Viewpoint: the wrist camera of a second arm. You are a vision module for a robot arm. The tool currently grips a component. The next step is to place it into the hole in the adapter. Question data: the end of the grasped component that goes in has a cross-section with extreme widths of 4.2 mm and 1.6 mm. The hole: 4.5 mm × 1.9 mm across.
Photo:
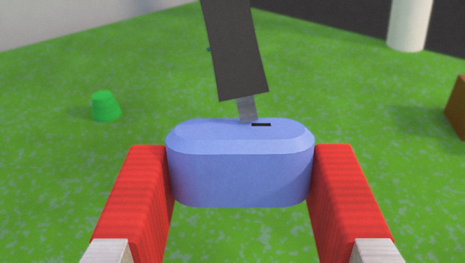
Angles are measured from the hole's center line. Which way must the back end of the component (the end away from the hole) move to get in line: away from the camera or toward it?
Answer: Toward it
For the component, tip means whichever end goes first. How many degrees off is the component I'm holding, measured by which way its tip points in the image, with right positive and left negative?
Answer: 12°
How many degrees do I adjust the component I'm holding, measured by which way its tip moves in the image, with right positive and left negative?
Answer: -12°
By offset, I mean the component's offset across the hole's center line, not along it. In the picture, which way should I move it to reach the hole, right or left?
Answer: right
